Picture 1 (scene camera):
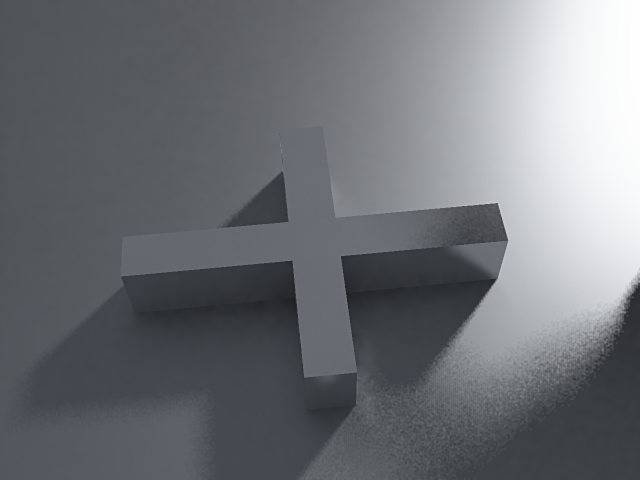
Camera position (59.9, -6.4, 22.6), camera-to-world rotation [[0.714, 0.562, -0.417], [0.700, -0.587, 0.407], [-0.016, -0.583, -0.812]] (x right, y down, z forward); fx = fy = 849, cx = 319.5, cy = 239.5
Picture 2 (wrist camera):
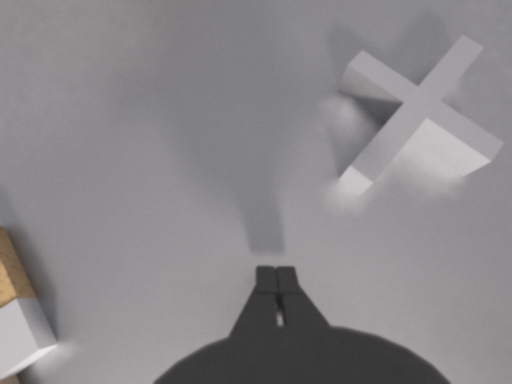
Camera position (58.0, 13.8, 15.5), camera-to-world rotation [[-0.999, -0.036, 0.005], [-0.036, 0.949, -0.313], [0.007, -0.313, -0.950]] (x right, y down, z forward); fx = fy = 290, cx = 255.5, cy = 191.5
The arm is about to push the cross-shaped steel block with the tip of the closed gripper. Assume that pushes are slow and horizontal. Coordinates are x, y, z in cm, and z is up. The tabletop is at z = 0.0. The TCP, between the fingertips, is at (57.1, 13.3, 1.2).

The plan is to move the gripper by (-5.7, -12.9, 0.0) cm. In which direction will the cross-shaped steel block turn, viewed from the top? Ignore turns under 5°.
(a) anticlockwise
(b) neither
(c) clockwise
c

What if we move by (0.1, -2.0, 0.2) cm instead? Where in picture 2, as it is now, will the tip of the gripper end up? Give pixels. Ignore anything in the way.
(273, 233)

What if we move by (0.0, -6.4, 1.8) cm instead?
(279, 138)

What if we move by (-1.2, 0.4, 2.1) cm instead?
(308, 287)
